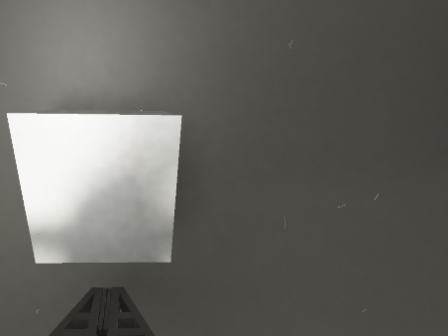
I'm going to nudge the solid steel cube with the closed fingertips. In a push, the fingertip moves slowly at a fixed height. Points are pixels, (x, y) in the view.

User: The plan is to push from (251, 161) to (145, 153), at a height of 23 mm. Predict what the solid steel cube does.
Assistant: It slides, and turns counterclockwise by about 15° (seen from above).
